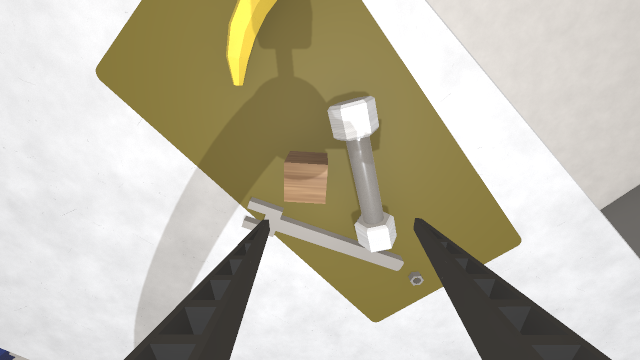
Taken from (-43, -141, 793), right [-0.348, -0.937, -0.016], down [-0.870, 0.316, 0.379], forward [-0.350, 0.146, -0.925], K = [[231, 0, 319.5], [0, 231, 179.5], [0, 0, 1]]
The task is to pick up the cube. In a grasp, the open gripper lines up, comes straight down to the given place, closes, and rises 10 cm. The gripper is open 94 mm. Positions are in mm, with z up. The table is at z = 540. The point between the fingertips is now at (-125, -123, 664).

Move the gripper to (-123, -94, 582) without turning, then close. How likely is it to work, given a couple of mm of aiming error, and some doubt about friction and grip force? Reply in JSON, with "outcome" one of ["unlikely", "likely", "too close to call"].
{"outcome": "too close to call"}

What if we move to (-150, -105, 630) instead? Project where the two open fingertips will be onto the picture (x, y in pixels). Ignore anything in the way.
(271, 231) and (383, 231)

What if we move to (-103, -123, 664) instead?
(254, 197) and (406, 195)
